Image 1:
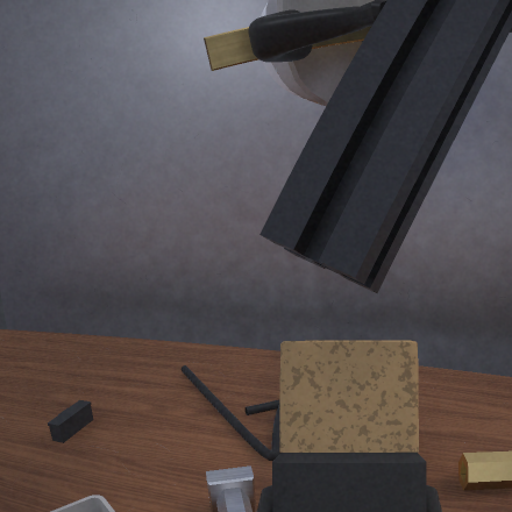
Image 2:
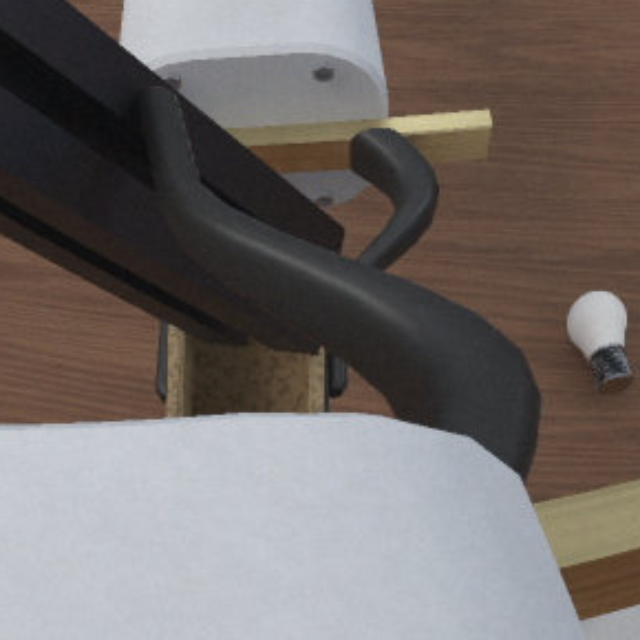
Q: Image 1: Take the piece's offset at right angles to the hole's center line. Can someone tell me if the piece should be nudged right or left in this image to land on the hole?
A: It should be nudged right.
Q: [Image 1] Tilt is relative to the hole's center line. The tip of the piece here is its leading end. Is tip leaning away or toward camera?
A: away
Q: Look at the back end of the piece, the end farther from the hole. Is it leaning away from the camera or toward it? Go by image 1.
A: Toward it
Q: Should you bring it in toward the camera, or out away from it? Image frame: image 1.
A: Out away from it
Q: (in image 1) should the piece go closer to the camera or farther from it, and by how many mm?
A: farther from the camera, 12.1 mm
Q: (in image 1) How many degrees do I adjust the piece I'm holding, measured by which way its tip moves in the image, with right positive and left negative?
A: 26°
